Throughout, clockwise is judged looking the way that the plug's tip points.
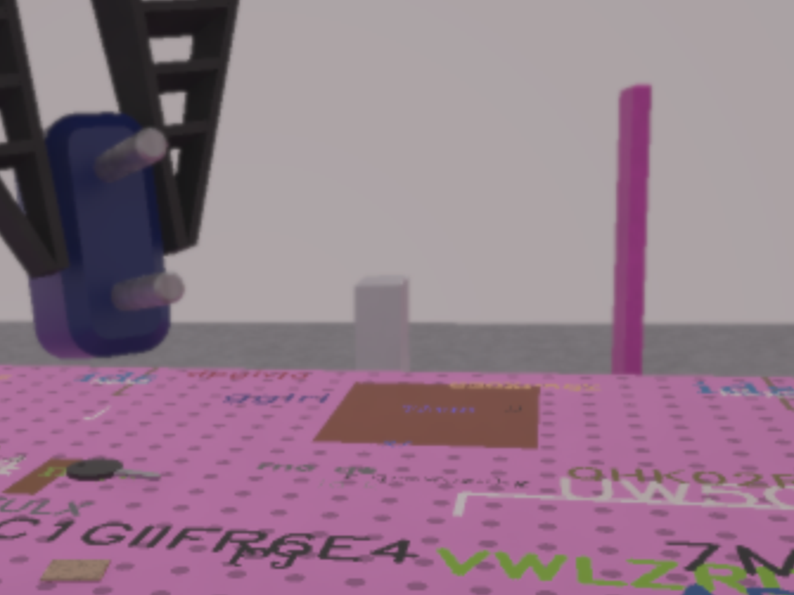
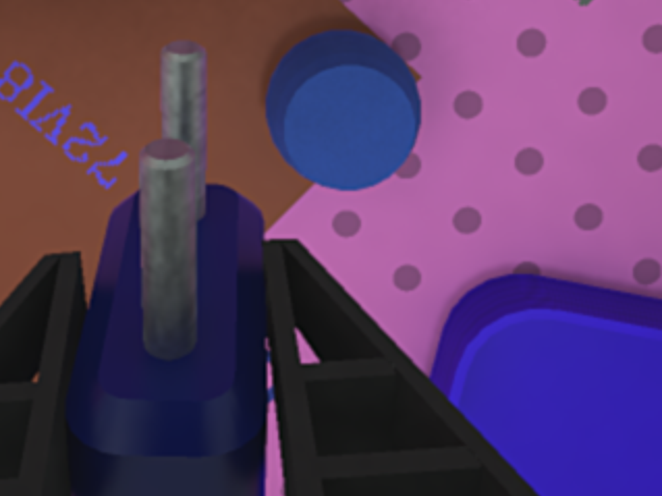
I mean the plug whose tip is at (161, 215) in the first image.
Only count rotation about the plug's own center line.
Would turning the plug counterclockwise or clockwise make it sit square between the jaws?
Clockwise
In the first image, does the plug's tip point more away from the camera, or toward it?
Toward
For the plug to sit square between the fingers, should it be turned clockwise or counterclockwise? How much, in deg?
4 deg clockwise
